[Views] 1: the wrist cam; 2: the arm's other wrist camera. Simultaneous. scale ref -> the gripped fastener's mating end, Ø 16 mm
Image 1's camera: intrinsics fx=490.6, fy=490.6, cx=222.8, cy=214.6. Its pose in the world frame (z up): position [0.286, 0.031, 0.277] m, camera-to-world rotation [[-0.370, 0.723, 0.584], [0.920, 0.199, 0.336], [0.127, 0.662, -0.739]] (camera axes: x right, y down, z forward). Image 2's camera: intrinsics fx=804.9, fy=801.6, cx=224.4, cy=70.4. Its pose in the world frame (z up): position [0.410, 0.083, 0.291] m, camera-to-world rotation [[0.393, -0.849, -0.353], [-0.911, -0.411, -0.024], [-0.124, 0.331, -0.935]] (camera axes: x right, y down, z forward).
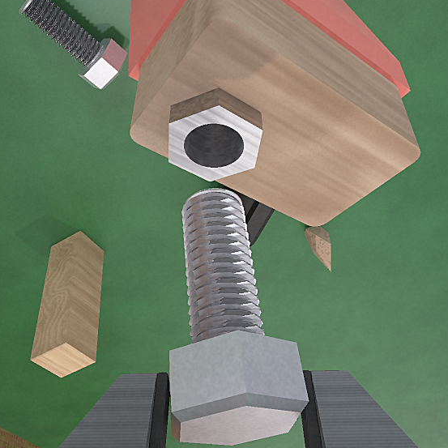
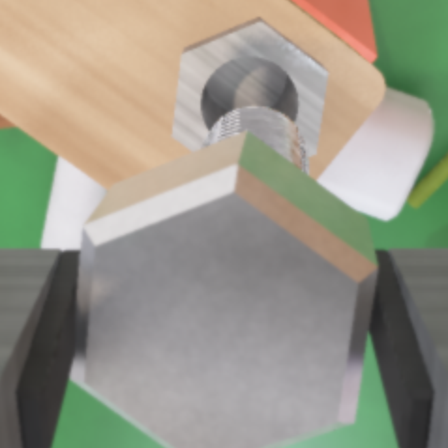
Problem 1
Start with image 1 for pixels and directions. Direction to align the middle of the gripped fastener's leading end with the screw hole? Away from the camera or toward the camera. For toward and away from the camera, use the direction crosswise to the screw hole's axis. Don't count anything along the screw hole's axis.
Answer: Away
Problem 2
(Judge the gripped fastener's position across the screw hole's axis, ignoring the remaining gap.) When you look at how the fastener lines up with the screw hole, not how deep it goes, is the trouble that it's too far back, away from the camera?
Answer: No
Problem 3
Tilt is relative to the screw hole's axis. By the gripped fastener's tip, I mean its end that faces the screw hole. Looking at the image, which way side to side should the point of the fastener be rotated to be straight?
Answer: Right
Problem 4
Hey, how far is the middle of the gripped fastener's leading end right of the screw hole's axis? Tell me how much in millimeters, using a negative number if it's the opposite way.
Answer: -0.3
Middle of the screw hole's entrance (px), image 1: (213, 146)
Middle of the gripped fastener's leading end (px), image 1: (212, 206)
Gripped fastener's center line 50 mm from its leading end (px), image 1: (235, 405)
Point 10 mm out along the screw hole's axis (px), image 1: (213, 171)
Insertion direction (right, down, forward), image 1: [-0.01, -0.78, 0.62]
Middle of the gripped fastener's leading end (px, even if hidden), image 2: (255, 155)
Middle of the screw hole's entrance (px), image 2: (249, 104)
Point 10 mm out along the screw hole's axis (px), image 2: (251, 117)
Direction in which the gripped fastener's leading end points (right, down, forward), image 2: [0.10, -0.17, 0.98]
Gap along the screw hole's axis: 24.6 mm
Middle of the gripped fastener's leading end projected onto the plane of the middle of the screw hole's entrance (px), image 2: (250, 117)
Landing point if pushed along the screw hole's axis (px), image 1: (213, 140)
